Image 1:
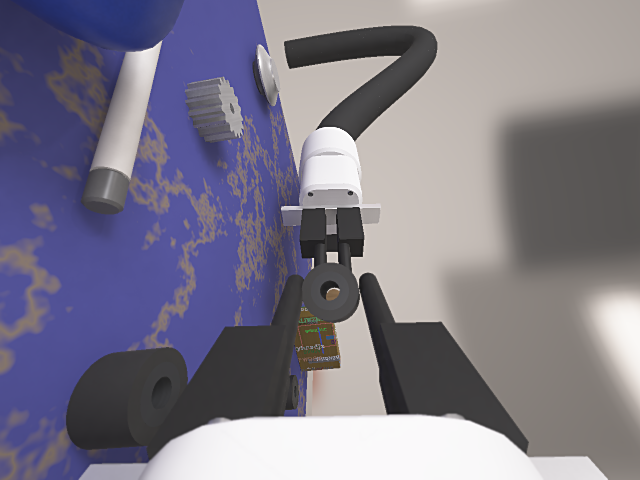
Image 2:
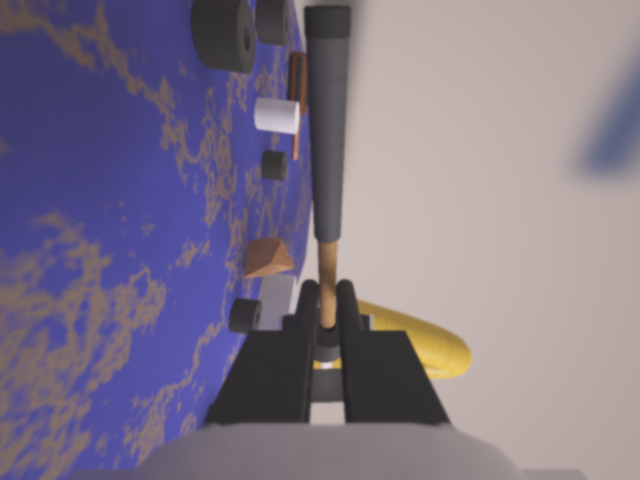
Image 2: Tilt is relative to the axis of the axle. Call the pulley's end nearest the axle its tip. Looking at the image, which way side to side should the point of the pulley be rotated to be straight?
Left

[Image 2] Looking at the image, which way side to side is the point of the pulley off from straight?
Right

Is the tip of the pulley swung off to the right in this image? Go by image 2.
Yes.
